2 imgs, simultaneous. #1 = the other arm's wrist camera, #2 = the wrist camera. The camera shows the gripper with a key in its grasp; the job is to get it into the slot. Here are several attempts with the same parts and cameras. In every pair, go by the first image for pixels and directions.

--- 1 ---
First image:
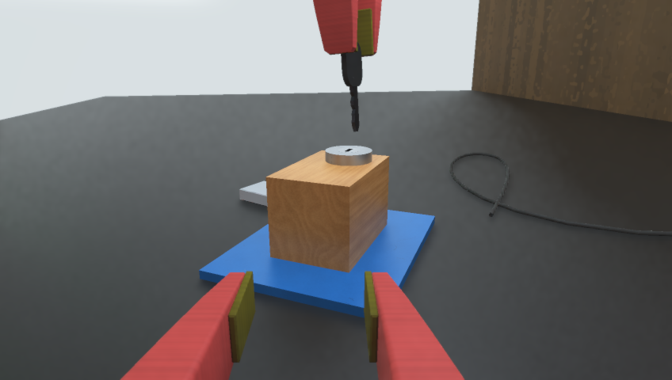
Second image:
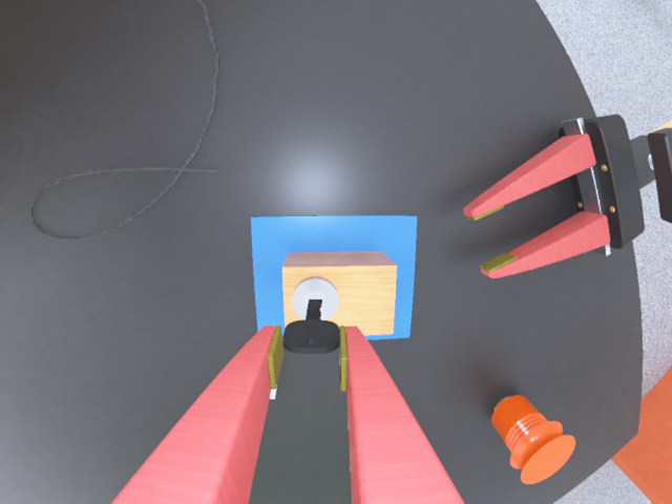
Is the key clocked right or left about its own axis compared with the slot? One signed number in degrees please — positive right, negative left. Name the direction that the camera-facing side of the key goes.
0

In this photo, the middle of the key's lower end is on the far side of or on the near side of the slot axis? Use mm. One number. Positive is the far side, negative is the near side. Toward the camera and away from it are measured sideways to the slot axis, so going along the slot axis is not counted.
-1
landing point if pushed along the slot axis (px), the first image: (355, 150)

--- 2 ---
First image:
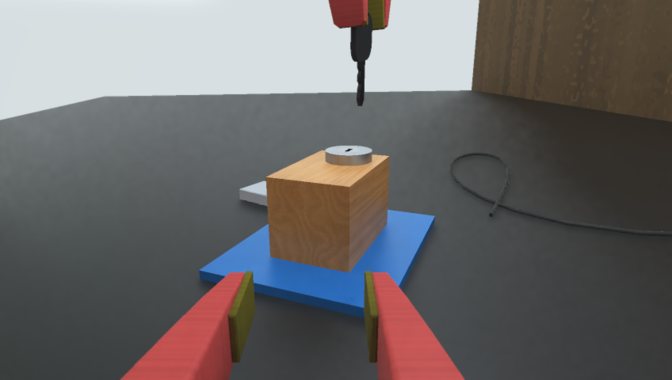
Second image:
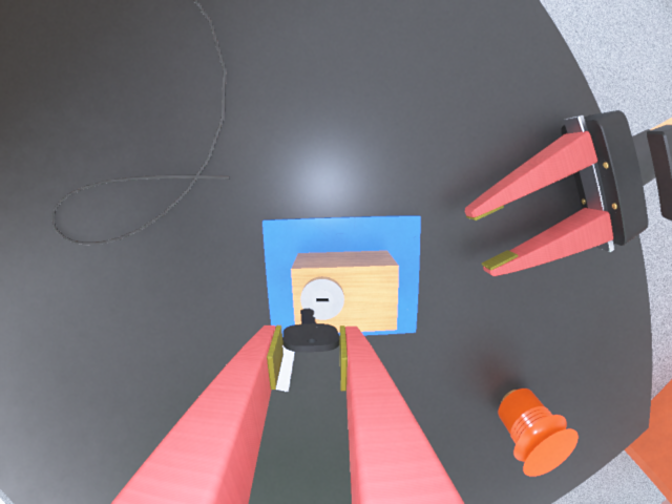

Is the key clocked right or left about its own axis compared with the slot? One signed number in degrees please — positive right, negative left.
-2

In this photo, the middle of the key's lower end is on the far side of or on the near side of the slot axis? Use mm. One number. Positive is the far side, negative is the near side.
6
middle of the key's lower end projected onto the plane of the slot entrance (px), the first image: (359, 148)

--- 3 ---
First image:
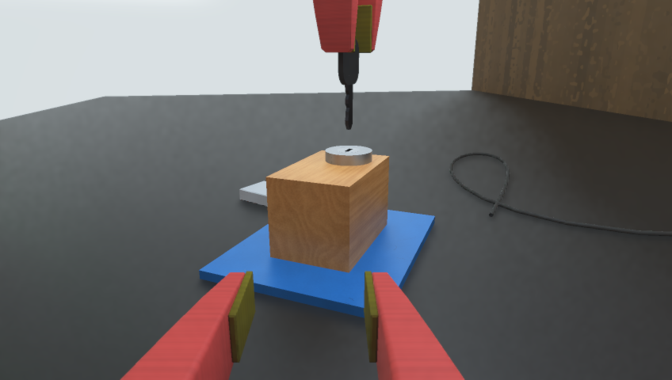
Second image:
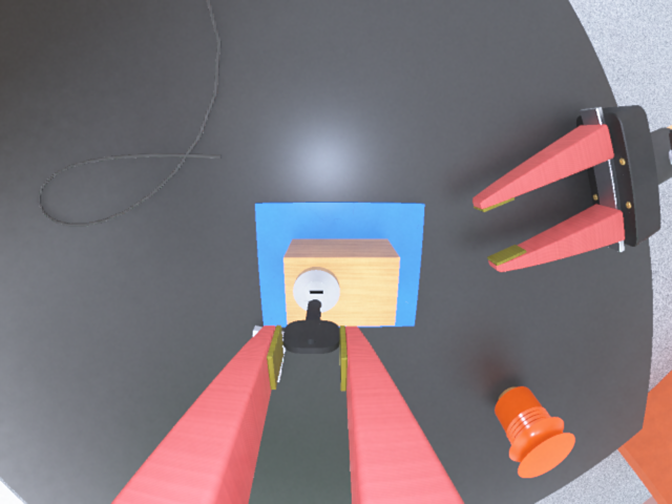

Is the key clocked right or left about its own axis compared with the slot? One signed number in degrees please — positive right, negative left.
0

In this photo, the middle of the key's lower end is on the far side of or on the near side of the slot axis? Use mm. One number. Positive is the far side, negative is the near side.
0
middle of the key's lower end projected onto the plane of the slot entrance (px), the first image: (348, 150)

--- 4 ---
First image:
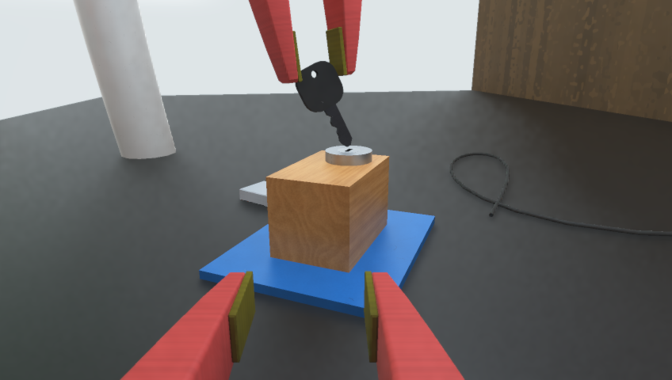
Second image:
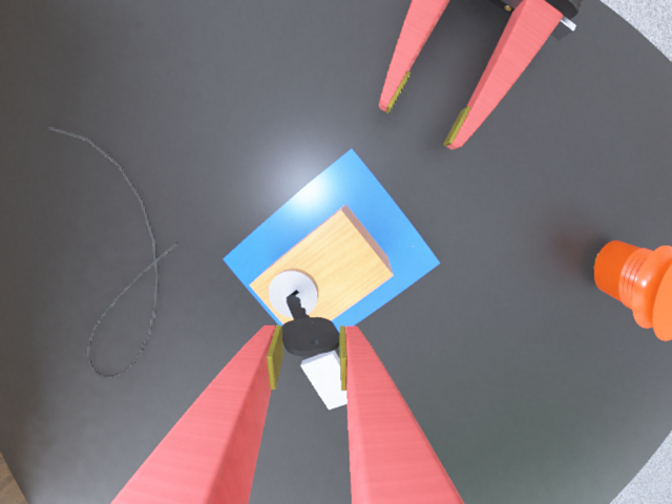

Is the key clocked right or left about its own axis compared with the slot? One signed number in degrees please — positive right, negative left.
-39

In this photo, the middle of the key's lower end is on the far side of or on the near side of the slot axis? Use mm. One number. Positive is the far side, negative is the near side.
0
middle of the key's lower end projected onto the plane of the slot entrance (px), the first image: (348, 150)

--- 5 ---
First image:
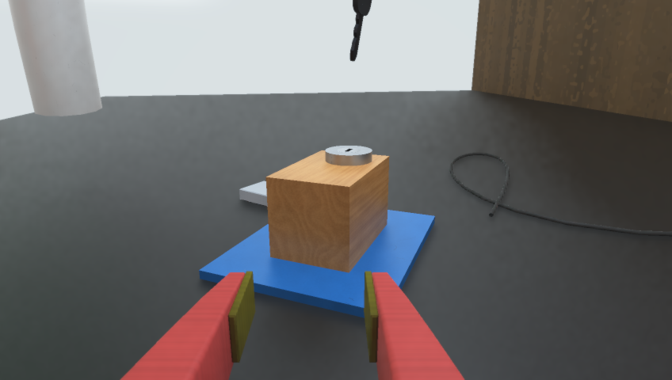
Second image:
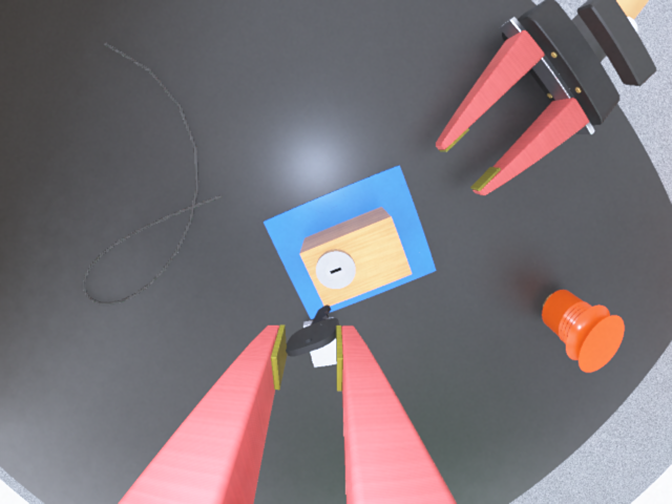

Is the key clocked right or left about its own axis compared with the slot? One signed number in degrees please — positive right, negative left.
2

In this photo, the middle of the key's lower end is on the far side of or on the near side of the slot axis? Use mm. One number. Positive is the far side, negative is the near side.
7
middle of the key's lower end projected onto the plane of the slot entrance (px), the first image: (351, 147)

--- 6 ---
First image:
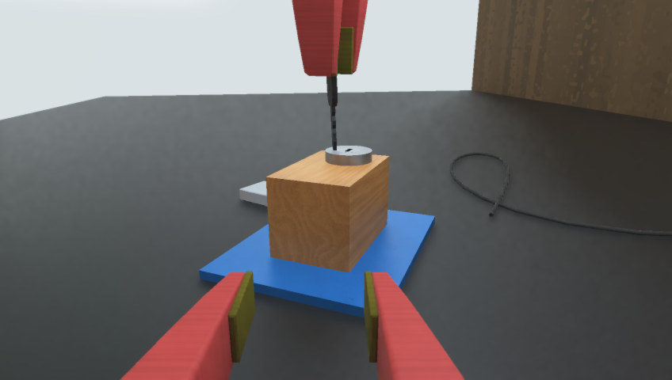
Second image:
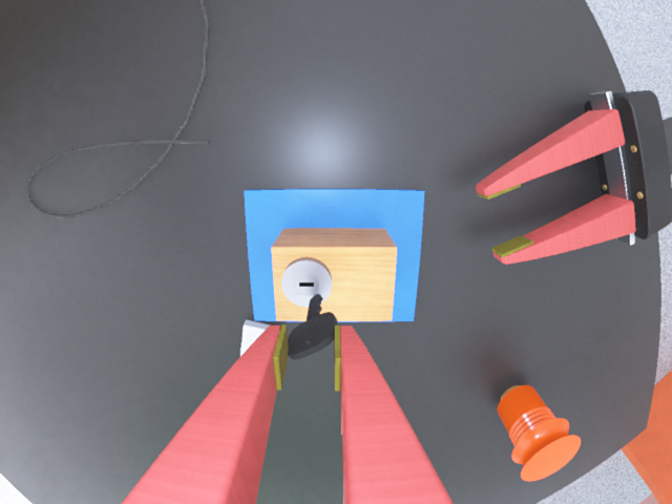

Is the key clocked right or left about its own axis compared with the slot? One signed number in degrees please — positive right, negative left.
30

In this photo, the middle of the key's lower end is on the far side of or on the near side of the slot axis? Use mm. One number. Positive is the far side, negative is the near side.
-3
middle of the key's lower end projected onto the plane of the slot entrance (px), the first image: (334, 151)
